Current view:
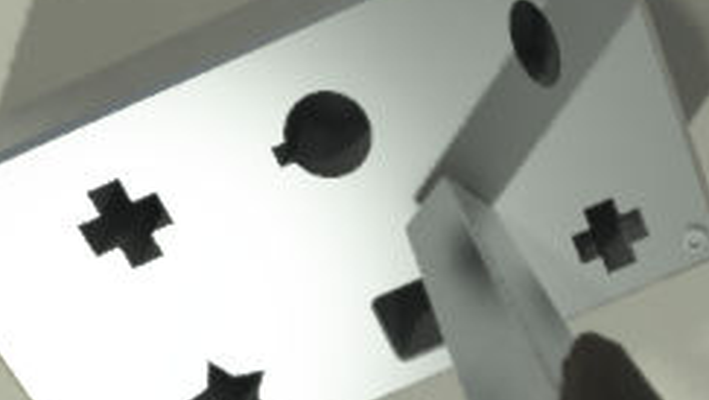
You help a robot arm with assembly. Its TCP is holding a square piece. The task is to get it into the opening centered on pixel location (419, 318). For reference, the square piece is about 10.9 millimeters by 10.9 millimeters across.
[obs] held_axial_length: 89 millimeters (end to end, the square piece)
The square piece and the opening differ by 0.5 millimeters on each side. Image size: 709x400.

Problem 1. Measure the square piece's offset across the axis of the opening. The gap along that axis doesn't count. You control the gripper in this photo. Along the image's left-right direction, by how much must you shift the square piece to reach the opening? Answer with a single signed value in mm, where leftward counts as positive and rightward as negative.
+7.4 mm

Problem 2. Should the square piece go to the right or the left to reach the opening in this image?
The left

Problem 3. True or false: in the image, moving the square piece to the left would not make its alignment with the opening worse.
True

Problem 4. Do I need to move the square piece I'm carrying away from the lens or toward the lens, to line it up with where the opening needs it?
I need to move it away from the lens.

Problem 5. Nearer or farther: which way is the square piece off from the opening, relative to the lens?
Nearer

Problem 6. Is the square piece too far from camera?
No

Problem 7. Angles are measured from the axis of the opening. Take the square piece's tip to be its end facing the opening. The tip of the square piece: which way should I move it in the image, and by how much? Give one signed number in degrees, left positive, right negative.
-4°

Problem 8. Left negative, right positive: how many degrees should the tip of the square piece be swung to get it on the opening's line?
4°

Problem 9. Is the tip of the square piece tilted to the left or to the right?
The tip is tilted to the left.

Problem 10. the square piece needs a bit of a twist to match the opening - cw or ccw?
cw
